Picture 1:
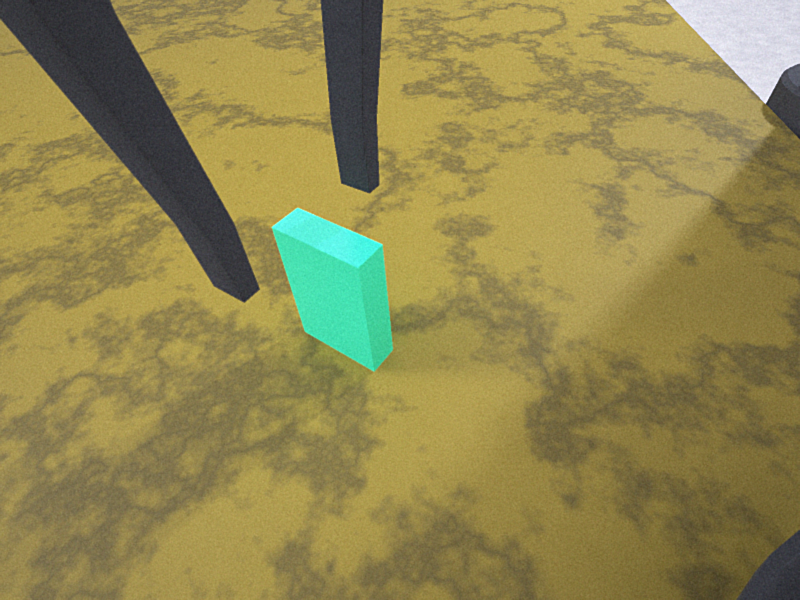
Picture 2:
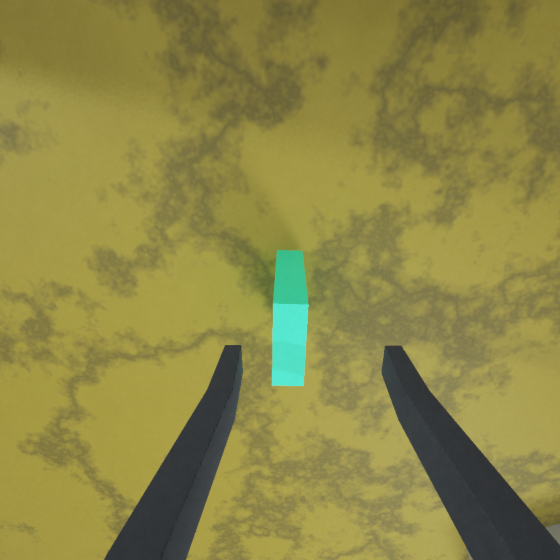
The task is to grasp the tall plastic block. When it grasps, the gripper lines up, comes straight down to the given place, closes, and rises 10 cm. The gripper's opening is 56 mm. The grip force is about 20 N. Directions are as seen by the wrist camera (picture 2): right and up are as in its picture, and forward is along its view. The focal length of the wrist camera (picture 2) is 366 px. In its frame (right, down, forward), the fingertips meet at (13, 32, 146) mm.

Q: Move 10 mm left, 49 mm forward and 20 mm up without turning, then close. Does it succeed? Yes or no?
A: Yes

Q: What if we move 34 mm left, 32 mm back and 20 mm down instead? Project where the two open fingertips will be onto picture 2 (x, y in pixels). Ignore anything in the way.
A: (122, 444) and (300, 446)

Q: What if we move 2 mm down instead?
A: (242, 364) and (382, 365)

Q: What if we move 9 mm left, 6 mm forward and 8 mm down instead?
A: (223, 374) and (358, 375)

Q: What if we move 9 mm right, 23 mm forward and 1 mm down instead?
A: (267, 350) and (389, 350)
